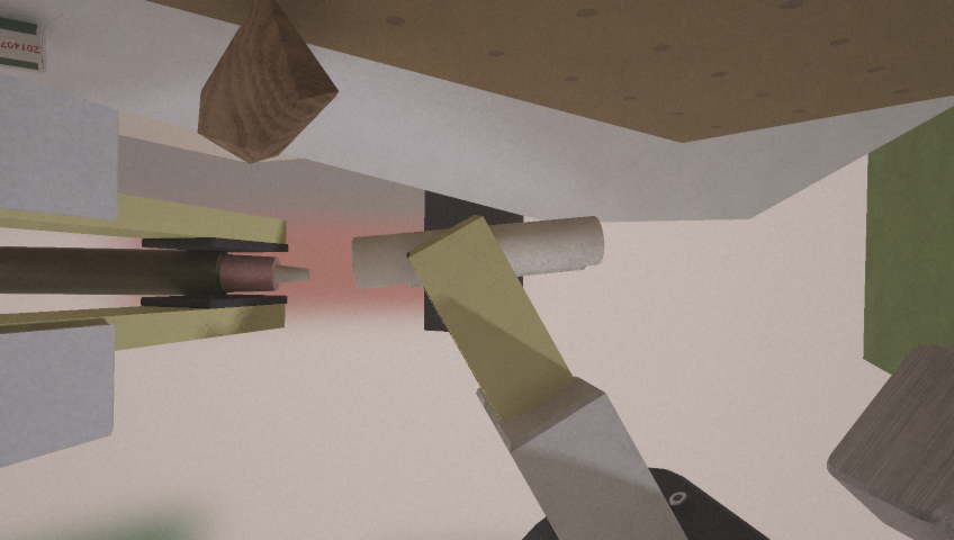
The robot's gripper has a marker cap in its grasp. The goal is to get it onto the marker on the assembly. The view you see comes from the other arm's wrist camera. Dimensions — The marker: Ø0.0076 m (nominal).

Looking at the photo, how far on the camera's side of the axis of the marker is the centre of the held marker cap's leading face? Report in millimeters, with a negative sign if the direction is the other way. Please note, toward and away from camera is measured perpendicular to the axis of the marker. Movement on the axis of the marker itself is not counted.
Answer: 0.0
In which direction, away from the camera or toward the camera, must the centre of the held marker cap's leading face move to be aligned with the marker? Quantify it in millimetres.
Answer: 0.0 mm
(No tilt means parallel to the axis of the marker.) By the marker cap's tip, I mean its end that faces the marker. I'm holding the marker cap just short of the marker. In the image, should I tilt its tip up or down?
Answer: Up
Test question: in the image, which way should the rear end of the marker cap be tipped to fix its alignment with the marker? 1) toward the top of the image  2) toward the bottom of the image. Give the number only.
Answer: 2
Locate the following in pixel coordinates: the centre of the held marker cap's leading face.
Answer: [355, 263]
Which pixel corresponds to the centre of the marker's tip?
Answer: [308, 274]
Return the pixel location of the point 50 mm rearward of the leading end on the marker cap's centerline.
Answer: [589, 241]
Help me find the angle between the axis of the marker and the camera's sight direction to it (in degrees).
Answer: 79°
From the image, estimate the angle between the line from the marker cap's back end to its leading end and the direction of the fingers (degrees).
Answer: 66°
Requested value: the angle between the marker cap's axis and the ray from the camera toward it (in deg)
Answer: 84°
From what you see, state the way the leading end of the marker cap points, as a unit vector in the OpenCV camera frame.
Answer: [-0.99, 0.10, -0.13]
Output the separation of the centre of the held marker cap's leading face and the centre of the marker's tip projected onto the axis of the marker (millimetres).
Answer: 9.2 mm
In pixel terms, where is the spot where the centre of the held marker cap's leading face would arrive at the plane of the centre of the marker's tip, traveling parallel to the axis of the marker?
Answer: [309, 262]
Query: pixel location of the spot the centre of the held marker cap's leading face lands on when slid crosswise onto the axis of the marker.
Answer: [355, 275]
